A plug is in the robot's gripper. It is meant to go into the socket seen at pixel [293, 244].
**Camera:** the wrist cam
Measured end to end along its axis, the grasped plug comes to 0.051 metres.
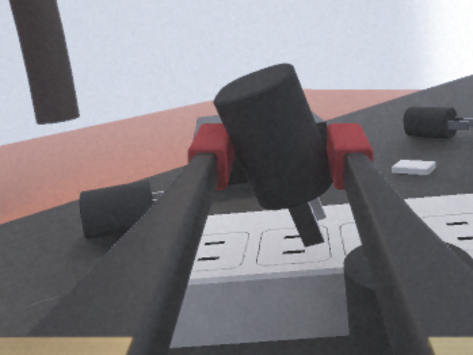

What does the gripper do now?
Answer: Tilt the plug's back end 16 deg right and 10 deg away from the camera, pivoting on its bottom. Turn it 7 deg counterclockwise, as seen from its back end. Shift the plug 7.6 mm left and 17.1 mm away from the camera. Then push it straight in.
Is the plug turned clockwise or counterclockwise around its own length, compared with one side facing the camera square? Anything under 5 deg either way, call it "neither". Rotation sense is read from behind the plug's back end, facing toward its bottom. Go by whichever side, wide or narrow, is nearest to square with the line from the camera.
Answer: Clockwise
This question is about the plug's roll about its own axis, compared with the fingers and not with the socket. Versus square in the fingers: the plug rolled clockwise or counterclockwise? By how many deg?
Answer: Clockwise, 7 deg
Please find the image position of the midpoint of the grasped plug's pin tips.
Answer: (316, 231)
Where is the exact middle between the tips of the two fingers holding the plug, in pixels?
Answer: (280, 141)
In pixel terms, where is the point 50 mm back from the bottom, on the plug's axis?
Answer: (254, 85)
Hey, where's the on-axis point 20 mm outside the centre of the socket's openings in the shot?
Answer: (288, 188)
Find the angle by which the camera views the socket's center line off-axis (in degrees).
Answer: 67 deg
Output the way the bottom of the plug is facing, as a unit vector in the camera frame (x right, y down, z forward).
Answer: [0.36, 0.88, 0.31]
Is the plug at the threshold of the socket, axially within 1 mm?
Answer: No
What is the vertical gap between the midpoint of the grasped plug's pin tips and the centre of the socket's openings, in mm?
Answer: 10.7 mm
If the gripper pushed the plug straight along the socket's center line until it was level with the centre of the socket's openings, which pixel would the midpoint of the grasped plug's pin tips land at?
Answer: (319, 264)
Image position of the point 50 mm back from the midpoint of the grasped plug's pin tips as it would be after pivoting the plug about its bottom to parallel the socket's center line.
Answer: (301, 69)
